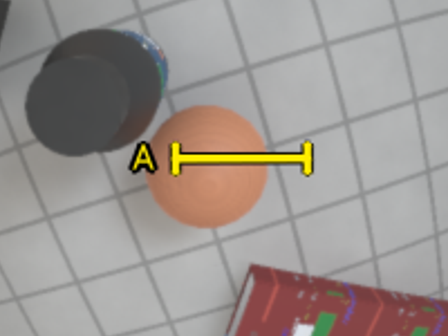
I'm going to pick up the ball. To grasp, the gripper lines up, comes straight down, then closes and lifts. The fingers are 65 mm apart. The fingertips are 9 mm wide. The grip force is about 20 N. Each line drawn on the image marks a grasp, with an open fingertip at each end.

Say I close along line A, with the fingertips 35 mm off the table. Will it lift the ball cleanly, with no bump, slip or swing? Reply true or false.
false
